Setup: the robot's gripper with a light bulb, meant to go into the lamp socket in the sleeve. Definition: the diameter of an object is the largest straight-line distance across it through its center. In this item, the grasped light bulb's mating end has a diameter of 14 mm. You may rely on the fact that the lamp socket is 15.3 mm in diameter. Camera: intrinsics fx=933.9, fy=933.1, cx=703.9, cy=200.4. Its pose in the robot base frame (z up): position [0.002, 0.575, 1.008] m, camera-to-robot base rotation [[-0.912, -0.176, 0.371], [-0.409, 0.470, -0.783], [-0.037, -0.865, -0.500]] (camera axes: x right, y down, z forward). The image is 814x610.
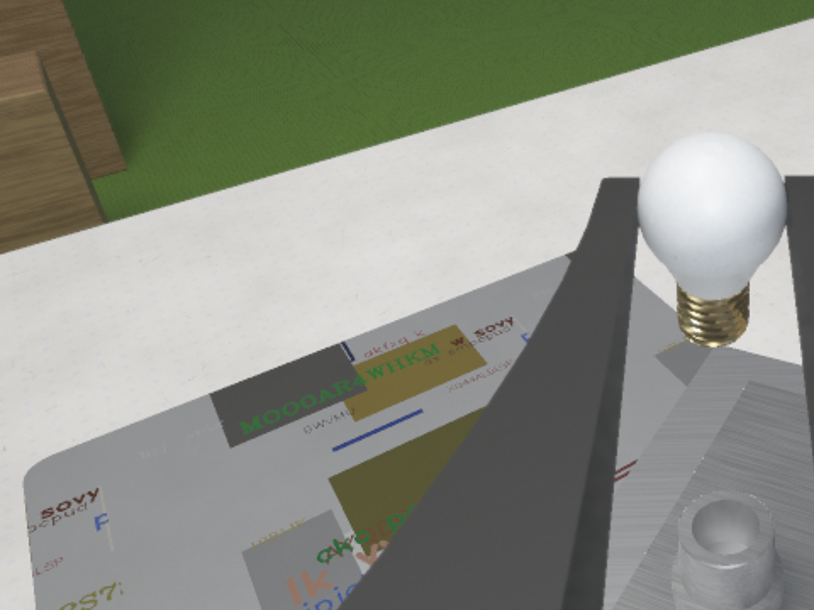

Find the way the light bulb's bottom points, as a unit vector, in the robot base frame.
[0.11, -0.18, -0.98]

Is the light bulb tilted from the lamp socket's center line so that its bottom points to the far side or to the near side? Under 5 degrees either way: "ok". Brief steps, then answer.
Bottom at (713, 321)
30 mm back along its center line: (712, 207)
If it were straight, that would be at (707, 186)
The difference has a component of 17.5 px to the near side
At about 2.84 px/mm, that's 17.5 / 2.84 = 6.2 mm
Its tail end leans asin(6.2 / 30) = 12° that way, so its bottom points to the far side
Final answer: Far side

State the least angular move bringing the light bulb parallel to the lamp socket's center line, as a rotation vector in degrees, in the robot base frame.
[10, 6, 0]

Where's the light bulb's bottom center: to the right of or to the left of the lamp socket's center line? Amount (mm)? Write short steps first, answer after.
Bottom at (713, 321), lamp socket at (725, 526)
Gap along the axis ≈ 57.4 mm
Pushed straight in, it lands at (721, 526)
Its miss has a component of 4.3 px left
Scale that way ≈ 4.46 px/mm
Offset = 4.3 / 4.46 = 1.0 mm
Final answer: Left, 1.0 mm

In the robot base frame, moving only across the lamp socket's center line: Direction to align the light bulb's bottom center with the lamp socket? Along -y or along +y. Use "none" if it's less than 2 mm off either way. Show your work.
Move right ≈ 1.0 mm, along [-0.91, -0.42, 0.00]
Move to the far side ≈ 0.0 mm, along [0.42, -0.91, 0.00]
y: 1.0 × -0.42 + 0.0 × -0.91 = -0.4 mm
Final answer: none

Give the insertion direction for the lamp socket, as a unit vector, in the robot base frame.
[0.00, 0.00, -1.00]
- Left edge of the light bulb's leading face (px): (678, 322)
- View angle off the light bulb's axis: 41 degrees
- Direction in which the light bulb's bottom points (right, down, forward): [0.01, 0.74, 0.67]
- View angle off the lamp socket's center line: 41 degrees
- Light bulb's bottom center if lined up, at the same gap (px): (718, 321)
